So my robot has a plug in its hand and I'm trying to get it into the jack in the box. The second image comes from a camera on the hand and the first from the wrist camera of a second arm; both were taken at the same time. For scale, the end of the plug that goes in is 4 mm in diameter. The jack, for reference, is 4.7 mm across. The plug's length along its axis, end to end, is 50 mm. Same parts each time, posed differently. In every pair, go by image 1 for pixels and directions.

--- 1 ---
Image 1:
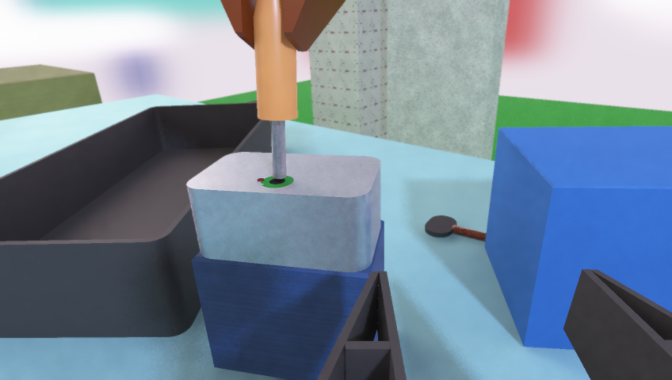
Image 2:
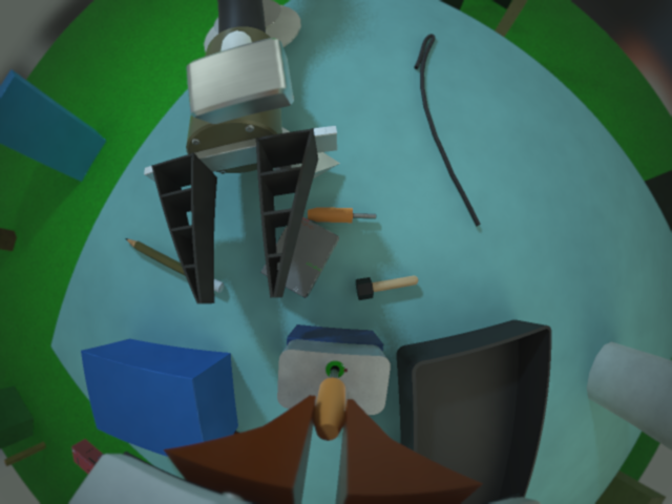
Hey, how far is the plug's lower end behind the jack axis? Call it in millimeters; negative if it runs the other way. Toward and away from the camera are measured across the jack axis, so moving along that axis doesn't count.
1
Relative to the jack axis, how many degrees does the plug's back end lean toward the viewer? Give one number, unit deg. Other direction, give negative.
-3.2
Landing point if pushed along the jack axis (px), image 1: (279, 179)

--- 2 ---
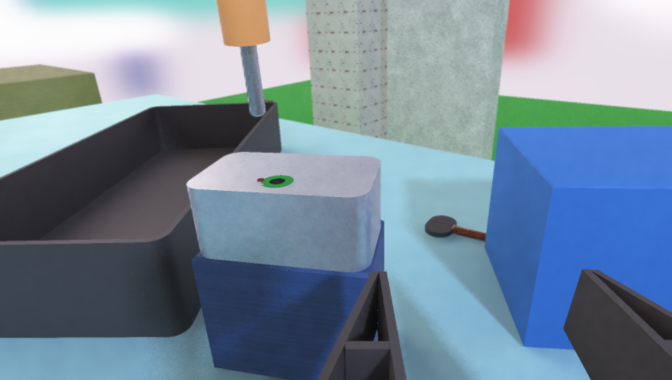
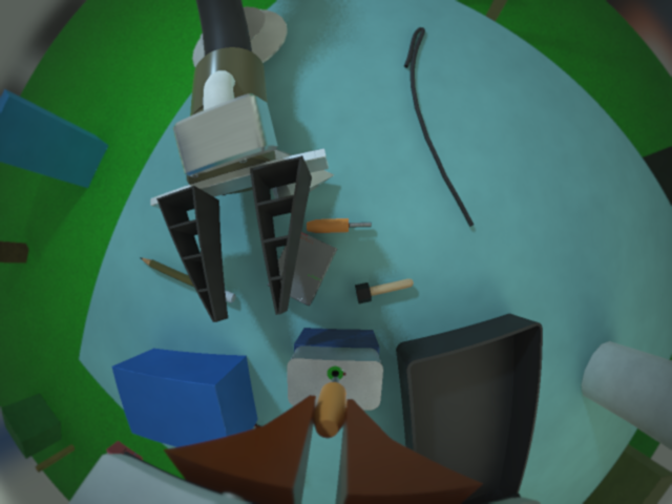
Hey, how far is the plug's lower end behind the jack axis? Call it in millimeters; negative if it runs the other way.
-5
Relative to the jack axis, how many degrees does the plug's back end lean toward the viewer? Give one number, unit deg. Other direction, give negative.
6.5
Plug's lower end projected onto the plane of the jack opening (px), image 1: (267, 189)

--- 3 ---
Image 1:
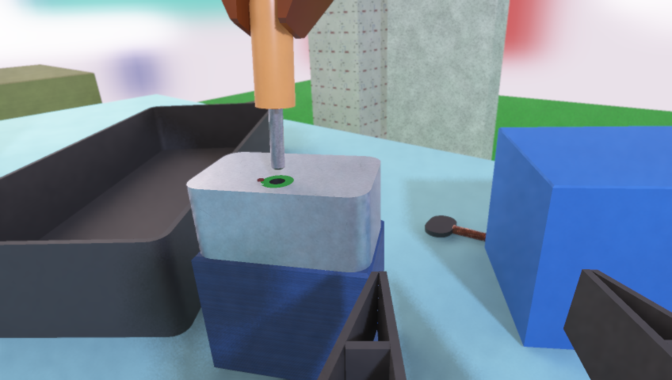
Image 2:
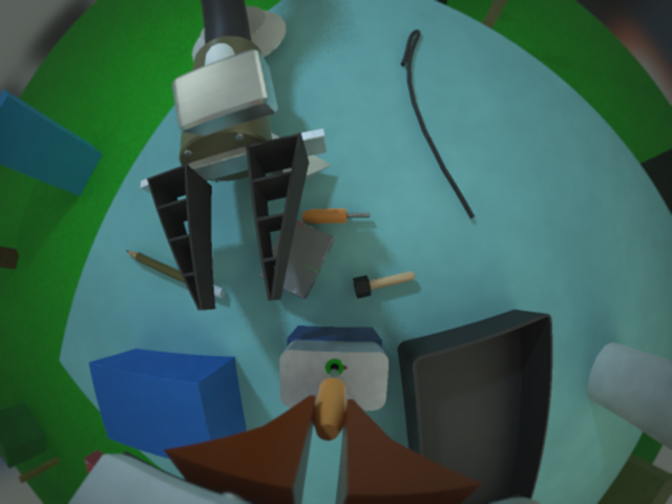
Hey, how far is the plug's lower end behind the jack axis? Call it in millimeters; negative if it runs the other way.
1
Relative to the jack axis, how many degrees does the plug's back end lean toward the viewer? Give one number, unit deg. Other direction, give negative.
-3.3
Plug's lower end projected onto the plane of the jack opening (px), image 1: (279, 179)

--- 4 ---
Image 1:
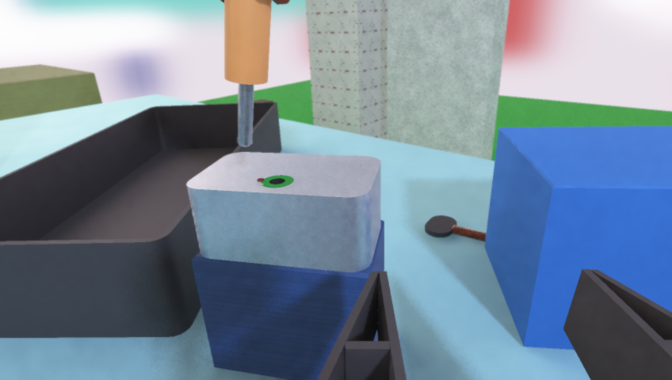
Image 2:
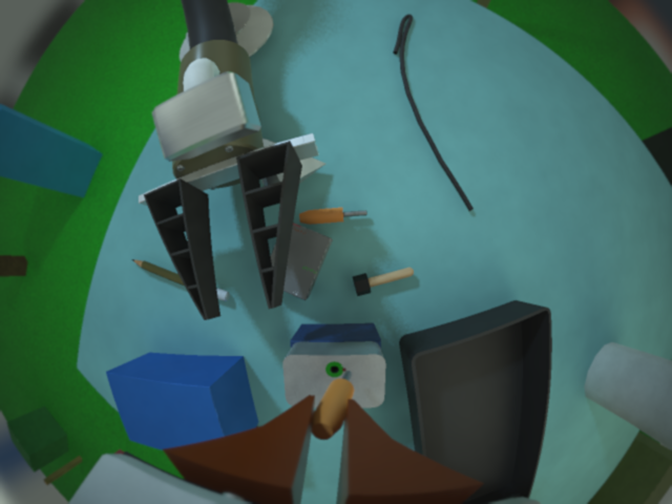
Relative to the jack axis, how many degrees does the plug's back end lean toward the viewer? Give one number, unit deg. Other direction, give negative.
5.0
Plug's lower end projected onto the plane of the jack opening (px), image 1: (250, 183)

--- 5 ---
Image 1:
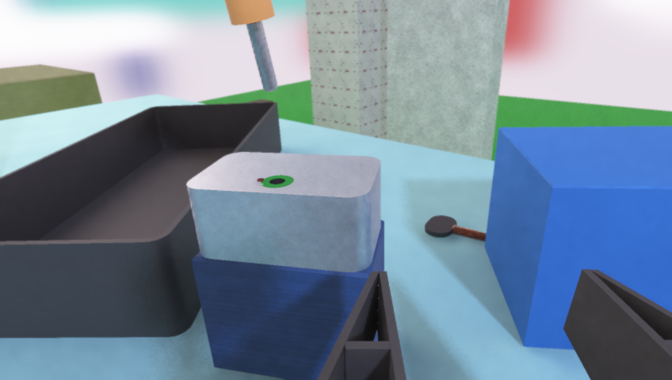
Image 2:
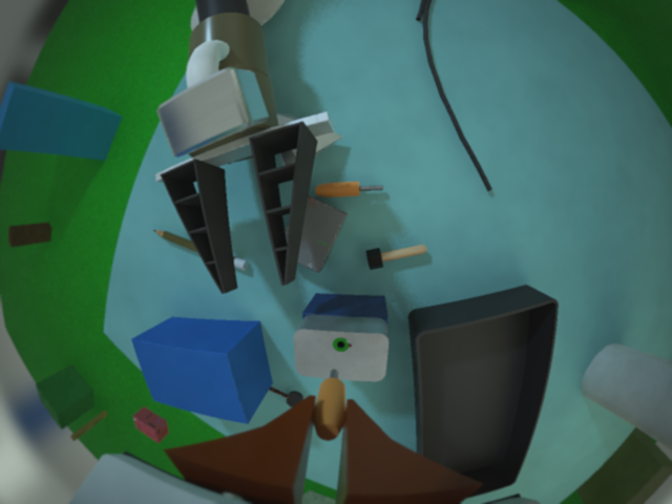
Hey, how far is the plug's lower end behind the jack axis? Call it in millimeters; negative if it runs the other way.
2
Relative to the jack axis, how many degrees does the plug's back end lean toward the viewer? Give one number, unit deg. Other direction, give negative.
7.4
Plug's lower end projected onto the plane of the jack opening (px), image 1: (280, 178)
